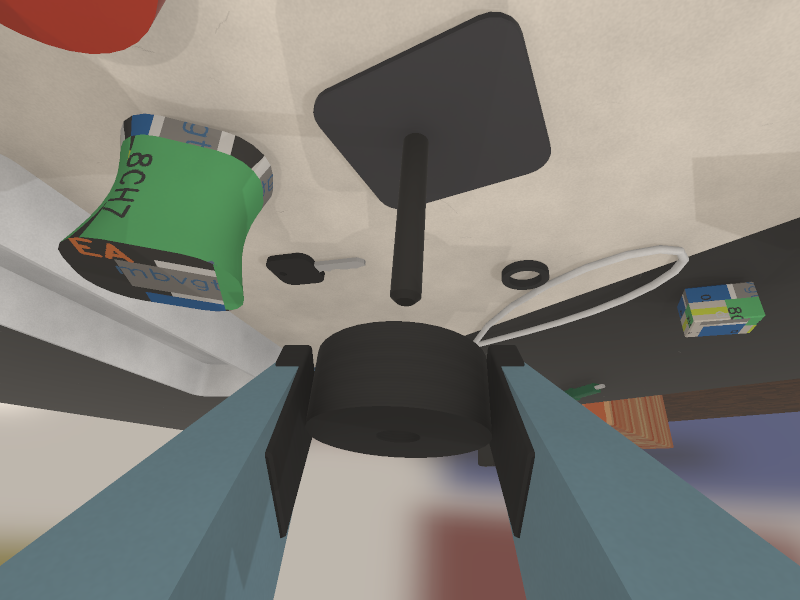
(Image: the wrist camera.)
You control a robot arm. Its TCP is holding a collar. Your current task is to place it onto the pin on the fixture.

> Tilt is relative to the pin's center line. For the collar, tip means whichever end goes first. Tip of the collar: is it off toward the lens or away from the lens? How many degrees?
Away from the lens, 7°

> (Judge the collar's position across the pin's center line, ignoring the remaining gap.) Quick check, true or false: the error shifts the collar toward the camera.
False

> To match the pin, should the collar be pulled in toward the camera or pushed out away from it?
Pulled in

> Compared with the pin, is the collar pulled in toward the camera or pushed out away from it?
Pushed out
